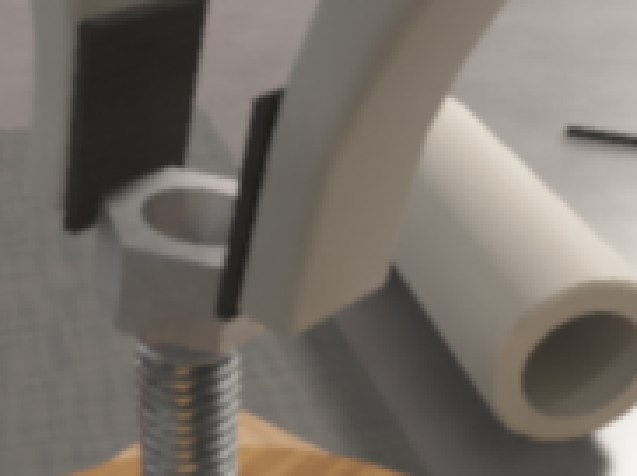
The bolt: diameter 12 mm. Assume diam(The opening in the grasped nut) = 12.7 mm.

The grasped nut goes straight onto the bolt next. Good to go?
Not yet. Tilt the grasped nut's top 9° left and 3° away from the camera, pivoting on its leading end. Then guide it straight on.
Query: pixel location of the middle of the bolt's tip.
(187, 334)
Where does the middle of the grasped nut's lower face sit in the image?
(187, 299)
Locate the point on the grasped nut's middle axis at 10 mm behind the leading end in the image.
(201, 217)
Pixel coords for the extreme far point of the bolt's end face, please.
(186, 308)
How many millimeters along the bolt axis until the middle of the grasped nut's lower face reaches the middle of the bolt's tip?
4.3 mm
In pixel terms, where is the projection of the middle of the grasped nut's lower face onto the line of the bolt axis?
(186, 300)
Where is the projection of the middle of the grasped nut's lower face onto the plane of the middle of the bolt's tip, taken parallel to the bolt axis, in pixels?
(188, 333)
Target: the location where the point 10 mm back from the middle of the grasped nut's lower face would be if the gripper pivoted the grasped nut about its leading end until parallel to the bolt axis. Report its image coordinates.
(186, 214)
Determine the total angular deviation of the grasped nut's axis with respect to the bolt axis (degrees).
9
